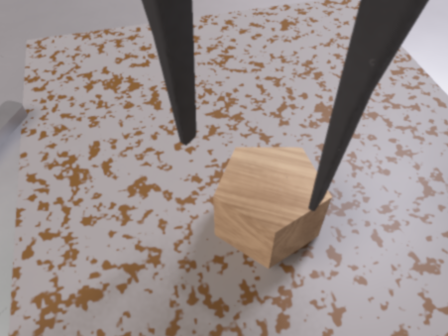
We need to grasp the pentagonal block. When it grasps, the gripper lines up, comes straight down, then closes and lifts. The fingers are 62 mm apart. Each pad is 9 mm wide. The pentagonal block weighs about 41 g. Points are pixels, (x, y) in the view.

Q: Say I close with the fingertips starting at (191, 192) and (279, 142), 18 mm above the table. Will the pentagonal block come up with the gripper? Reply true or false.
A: false
